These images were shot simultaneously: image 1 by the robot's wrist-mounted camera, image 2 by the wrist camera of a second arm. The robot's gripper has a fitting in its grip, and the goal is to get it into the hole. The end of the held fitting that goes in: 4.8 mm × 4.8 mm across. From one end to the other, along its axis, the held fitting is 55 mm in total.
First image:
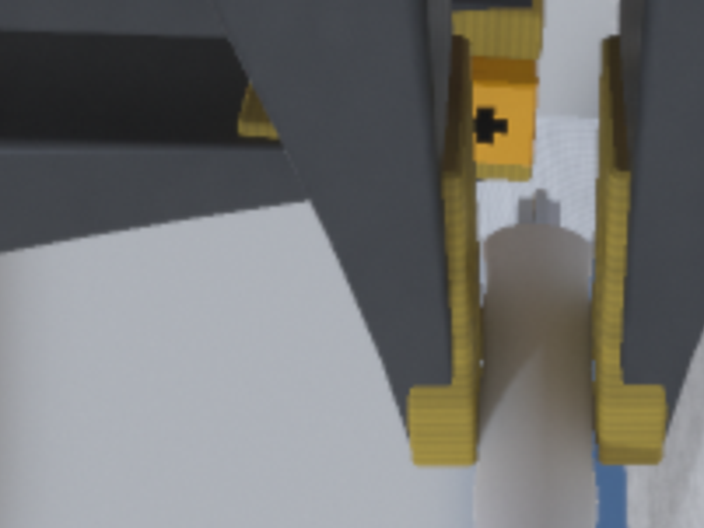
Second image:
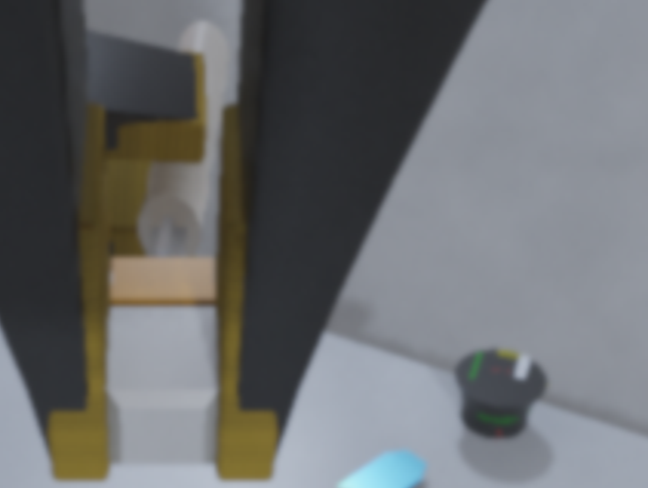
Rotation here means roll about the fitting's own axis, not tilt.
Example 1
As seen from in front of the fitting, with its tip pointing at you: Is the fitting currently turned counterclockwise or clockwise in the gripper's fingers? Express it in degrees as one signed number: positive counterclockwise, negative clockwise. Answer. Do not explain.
+8
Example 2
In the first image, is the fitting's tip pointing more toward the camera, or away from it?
away
